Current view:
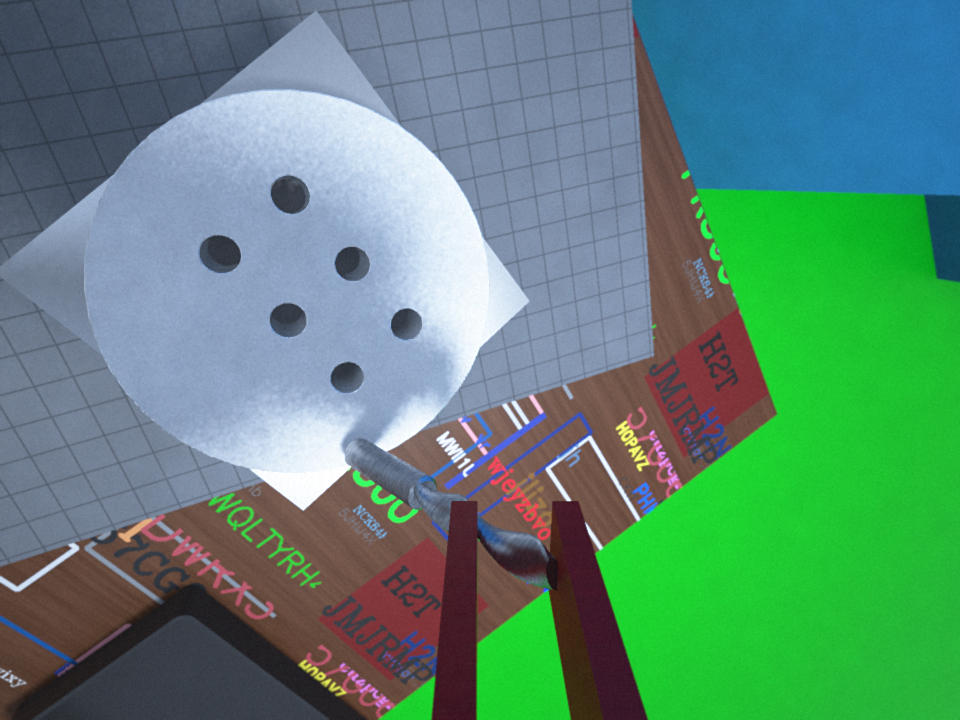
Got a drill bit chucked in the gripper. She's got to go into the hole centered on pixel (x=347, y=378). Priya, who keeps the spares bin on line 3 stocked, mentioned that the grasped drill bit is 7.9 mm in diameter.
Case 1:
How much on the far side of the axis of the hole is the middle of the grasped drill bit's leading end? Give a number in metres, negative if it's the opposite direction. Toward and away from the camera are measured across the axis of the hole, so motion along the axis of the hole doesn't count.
0.019
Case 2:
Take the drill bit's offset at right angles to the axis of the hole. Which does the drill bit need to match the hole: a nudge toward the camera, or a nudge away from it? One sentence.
It needs a nudge toward the camera.
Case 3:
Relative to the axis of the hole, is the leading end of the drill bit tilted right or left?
left
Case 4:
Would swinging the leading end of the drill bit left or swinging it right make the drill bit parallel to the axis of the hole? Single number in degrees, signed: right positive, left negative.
21
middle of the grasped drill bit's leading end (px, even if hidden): (356, 451)
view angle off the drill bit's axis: 36°
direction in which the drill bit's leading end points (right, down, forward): [-0.67, -0.19, 0.72]
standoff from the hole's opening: 0.002 m
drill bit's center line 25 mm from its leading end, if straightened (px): (372, 499)
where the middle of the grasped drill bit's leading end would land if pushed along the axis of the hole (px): (355, 448)
